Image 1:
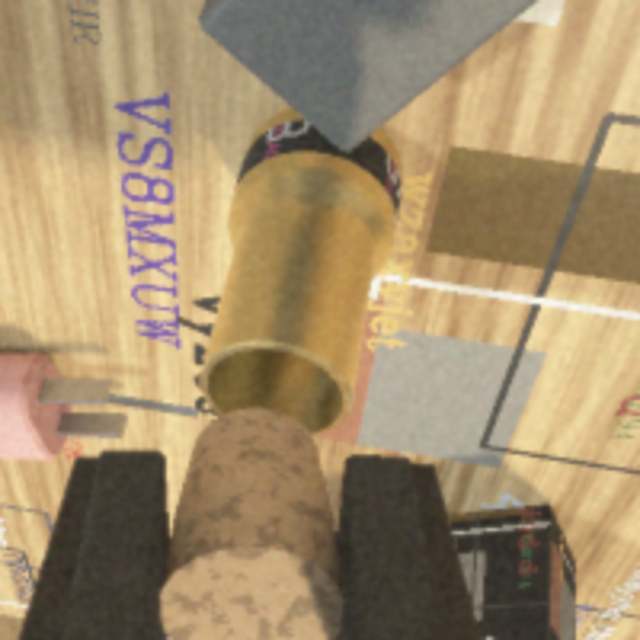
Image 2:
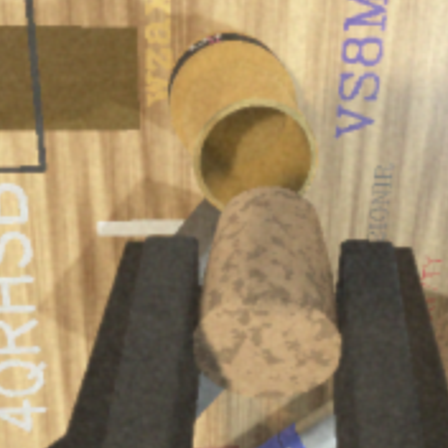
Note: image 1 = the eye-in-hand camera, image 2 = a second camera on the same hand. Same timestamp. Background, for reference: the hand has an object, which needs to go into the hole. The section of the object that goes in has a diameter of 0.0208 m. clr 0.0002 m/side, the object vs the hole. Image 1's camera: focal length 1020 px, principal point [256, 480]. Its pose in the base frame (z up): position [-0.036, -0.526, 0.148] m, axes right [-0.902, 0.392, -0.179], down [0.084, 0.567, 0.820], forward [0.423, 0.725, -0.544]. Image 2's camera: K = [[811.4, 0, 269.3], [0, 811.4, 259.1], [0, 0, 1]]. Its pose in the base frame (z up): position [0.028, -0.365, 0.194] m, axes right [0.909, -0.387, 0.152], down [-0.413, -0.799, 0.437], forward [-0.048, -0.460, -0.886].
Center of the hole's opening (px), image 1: [274, 395]
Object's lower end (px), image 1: [255, 458]
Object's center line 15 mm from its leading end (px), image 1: [253, 533]
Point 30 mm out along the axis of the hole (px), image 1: [237, 564]
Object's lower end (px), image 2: [269, 227]
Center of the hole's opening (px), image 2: [256, 161]
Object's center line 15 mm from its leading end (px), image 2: [268, 287]
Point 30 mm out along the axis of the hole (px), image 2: [282, 225]
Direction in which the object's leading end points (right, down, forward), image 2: [0.01, -0.66, 0.75]
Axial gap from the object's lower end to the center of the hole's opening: 16.4 mm
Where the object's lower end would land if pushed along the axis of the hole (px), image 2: [256, 192]
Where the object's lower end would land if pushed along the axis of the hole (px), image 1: [275, 368]
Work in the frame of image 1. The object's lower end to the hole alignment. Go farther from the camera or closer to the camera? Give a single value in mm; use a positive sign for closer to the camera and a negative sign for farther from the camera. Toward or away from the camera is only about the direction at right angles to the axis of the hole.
-6.3
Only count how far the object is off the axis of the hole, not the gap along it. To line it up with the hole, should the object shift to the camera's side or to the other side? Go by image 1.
the other side
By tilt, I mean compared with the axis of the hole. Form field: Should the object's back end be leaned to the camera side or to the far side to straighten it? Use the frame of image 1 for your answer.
The back end should be leaned 16.3° to the far side.
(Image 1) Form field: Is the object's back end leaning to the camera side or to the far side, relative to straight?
The back end leans 16.3° to the camera side.
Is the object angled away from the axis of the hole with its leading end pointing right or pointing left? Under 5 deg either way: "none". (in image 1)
Left
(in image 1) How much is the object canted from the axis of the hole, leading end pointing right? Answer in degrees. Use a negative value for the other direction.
-7.2
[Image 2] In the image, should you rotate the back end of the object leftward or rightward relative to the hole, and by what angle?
Rightward, 13.8°
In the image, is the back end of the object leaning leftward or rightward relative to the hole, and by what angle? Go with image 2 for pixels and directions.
Leftward, 13.8°
